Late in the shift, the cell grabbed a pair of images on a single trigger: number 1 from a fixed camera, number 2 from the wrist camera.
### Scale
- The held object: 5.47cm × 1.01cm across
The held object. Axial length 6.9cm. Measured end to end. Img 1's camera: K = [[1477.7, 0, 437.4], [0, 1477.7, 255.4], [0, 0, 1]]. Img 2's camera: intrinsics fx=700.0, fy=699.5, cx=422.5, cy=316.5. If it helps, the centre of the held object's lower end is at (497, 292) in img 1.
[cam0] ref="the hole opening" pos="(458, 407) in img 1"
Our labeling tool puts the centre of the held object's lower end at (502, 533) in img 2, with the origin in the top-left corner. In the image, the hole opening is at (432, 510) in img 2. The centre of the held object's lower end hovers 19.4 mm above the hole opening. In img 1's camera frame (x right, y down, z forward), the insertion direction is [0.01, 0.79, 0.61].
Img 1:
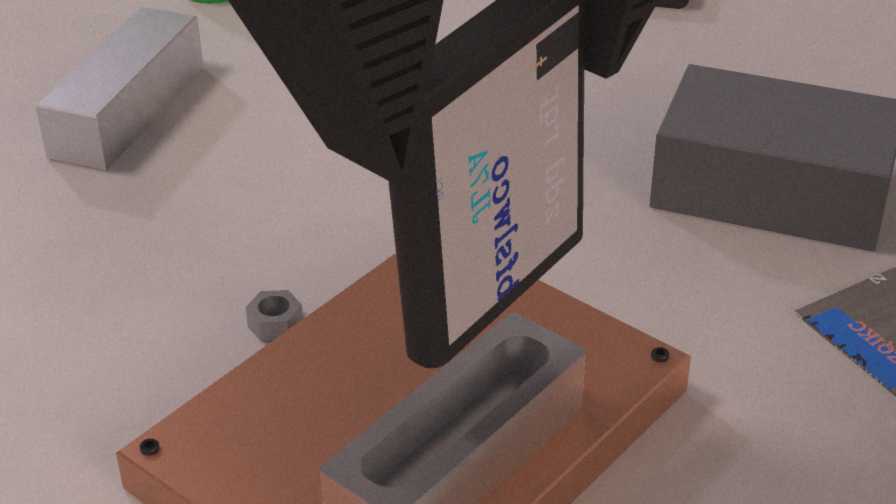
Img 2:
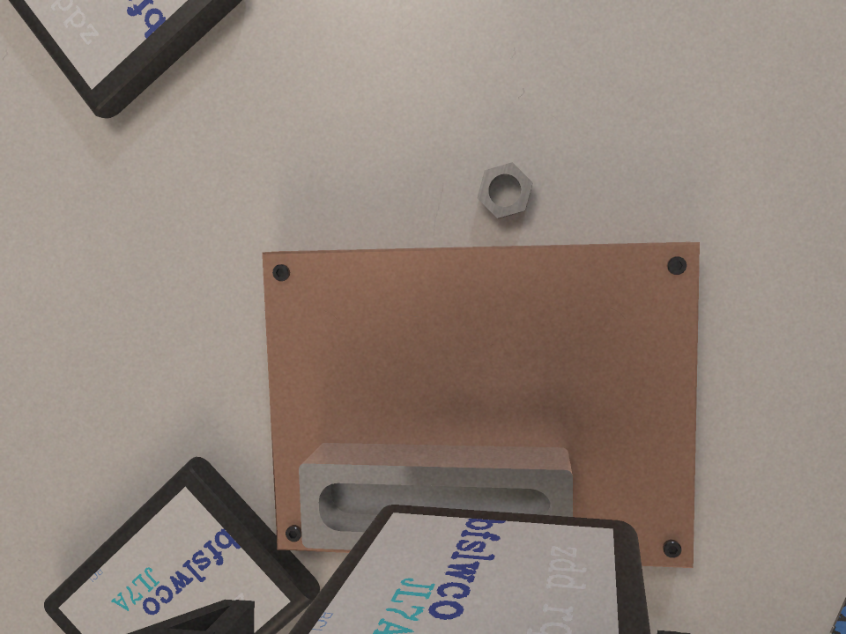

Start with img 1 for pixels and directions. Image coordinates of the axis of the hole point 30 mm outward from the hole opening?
(458, 301)

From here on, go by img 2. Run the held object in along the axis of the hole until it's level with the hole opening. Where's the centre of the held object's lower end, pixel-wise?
(505, 499)

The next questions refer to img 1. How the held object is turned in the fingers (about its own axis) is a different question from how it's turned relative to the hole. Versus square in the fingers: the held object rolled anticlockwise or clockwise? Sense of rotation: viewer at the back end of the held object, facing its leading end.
anticlockwise

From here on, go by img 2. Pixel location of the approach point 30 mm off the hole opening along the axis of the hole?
(412, 568)

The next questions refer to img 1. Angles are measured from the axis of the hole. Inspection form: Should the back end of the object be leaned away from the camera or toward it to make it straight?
The back end should be leaned 4.6° away from the camera.

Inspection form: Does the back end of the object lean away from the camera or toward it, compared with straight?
The back end leans 4.6° toward the camera.

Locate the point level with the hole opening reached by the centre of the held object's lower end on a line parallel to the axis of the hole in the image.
(496, 358)

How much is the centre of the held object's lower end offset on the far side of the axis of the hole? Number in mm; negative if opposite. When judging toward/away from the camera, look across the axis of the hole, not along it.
16

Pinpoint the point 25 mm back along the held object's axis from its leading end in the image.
(494, 205)

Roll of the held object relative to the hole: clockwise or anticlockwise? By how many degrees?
0.0°

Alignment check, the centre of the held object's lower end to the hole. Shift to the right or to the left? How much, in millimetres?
8 mm left

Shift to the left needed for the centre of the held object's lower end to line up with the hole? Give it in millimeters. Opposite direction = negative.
8

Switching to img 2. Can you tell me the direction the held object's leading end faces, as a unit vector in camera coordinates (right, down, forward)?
[0.24, -0.13, 0.96]

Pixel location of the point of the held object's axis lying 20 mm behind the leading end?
(488, 580)

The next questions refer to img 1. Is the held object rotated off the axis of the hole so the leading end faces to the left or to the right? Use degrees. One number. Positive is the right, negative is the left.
2.7

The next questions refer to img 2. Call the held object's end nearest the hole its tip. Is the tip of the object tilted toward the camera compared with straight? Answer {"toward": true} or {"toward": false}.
{"toward": true}

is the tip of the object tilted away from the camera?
no
